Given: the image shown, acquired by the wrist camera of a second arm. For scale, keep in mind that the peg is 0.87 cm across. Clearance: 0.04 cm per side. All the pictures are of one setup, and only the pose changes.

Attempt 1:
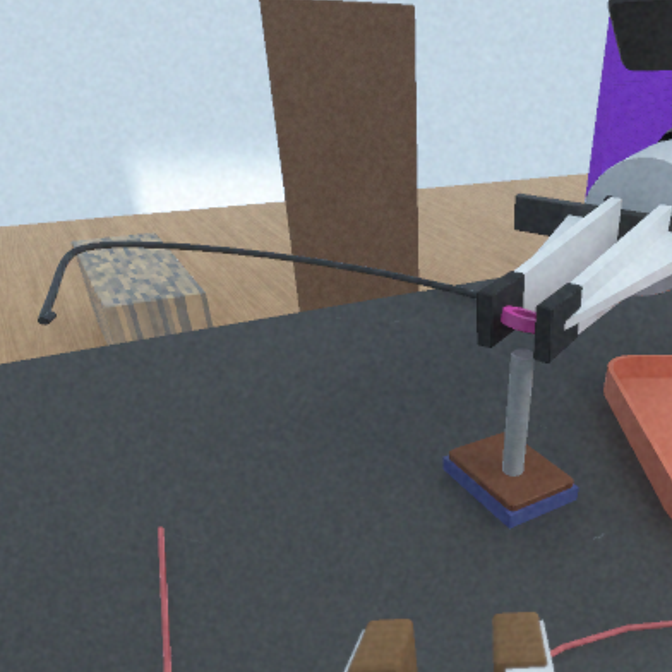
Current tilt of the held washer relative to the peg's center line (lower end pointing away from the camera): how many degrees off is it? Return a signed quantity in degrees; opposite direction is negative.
-9.5

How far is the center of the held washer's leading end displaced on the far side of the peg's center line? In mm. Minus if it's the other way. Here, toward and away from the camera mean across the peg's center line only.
-4.2

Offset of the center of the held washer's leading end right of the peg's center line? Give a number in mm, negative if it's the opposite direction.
-0.9
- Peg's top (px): (523, 353)

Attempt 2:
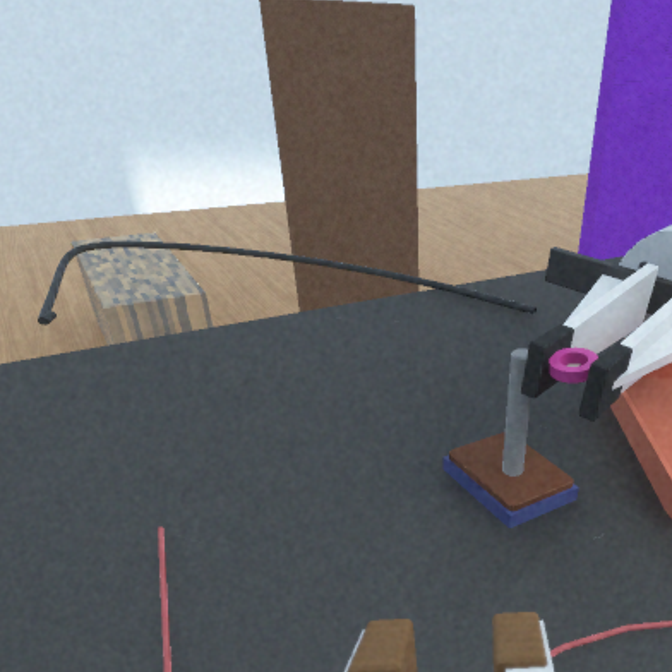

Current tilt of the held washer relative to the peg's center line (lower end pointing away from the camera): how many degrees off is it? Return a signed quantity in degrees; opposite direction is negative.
5.1

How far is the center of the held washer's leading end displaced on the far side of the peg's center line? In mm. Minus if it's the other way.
-15.3

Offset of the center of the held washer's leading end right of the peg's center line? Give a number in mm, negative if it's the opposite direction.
18.2
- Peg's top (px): (523, 353)

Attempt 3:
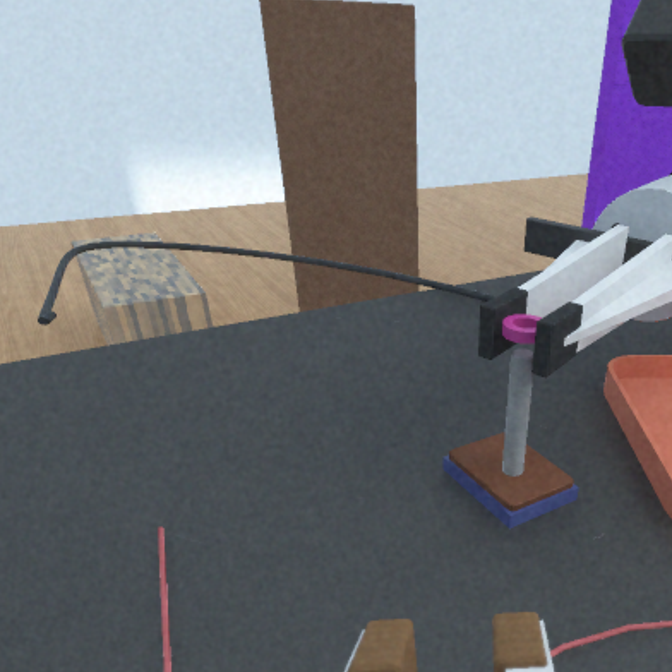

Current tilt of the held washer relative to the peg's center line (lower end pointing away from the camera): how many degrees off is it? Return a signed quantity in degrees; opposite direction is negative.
0.0

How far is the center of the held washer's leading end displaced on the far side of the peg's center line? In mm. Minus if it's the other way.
0.2

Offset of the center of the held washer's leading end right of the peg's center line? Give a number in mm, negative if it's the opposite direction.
0.0
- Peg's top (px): (523, 353)

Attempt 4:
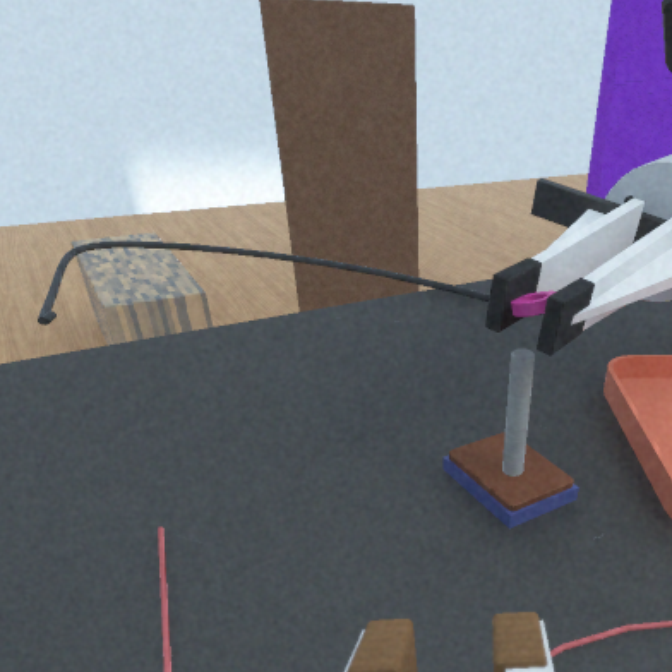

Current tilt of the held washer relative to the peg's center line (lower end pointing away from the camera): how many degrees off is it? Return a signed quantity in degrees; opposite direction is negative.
-8.7

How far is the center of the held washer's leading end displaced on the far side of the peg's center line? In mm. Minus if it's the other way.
-3.1

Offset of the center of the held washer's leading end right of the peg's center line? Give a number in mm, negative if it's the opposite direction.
3.2
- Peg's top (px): (523, 353)

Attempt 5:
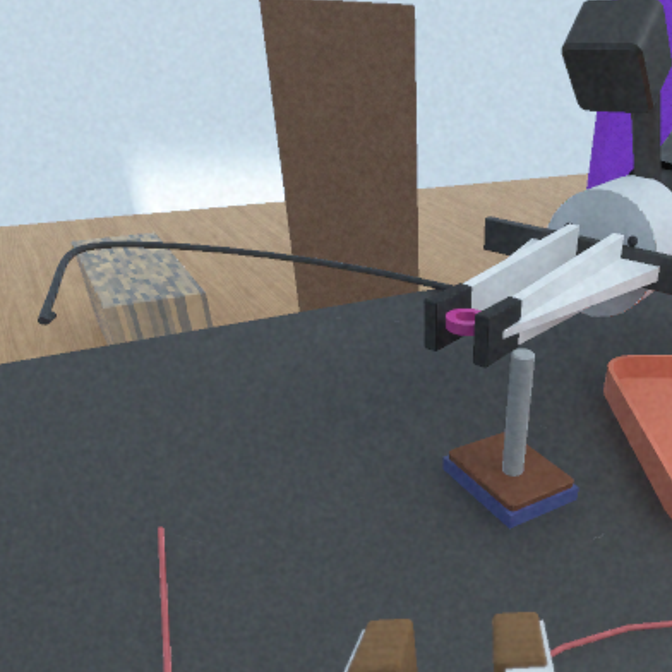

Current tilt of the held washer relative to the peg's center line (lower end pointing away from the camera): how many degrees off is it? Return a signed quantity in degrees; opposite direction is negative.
0.0

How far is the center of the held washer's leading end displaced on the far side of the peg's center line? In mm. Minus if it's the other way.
13.9

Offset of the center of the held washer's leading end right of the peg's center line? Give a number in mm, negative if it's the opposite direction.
-21.2
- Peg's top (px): (523, 353)

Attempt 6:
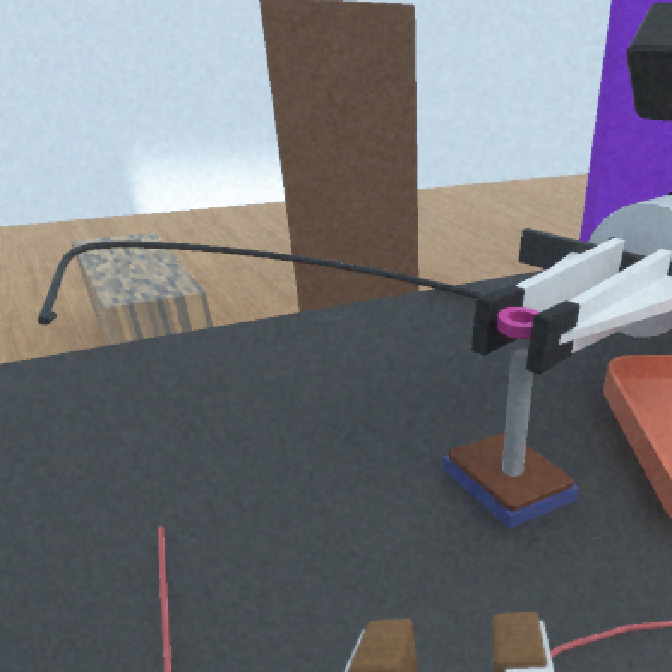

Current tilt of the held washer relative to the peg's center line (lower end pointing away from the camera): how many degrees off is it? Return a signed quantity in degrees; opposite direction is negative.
3.0

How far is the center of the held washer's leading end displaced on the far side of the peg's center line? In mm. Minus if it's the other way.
-3.8

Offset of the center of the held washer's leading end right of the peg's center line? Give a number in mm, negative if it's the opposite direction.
-1.8
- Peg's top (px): (523, 353)
